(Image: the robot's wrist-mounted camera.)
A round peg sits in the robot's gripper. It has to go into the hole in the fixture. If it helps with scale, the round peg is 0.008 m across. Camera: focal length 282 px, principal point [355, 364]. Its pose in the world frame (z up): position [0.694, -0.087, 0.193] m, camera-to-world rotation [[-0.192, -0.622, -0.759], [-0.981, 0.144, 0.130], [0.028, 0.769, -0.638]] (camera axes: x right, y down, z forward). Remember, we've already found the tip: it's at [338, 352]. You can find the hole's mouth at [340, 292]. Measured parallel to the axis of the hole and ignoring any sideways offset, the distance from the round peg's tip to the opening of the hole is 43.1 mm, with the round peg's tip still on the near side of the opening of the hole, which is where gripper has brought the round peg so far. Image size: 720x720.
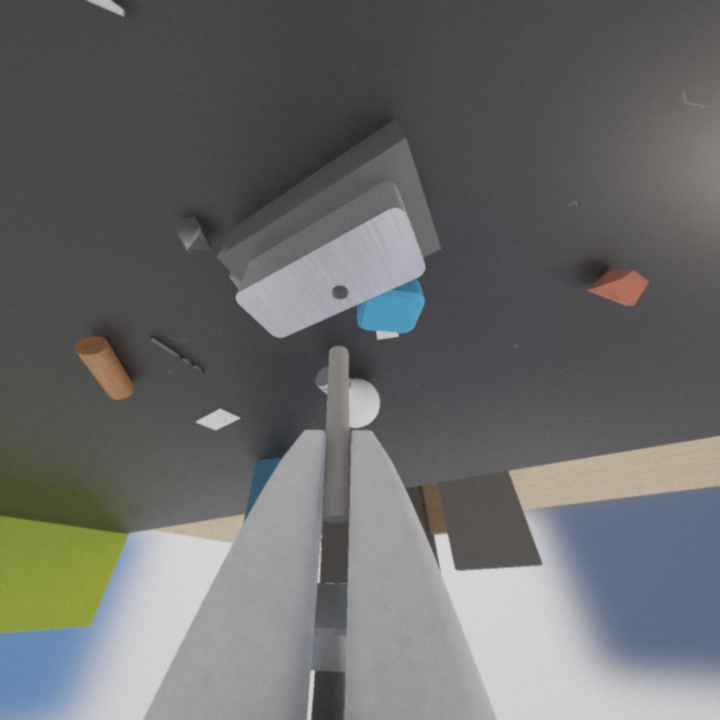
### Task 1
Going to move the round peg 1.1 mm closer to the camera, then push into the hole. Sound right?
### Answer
No. That move goes the wrong way. Move the round peg 1.1 mm farther from the camera. Then guide it straight in.

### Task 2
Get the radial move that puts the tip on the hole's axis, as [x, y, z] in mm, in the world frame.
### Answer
[-1.1, 0.0, 0.0]

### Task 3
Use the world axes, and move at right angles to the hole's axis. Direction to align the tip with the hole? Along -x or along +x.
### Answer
-x
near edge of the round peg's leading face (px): [338, 346]
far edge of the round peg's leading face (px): [338, 359]
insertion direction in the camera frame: [-0.03, -0.77, 0.64]
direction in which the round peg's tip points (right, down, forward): [-0.03, -0.75, 0.66]
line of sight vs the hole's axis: 36 deg
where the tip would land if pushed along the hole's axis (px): [339, 290]
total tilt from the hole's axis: 2 deg
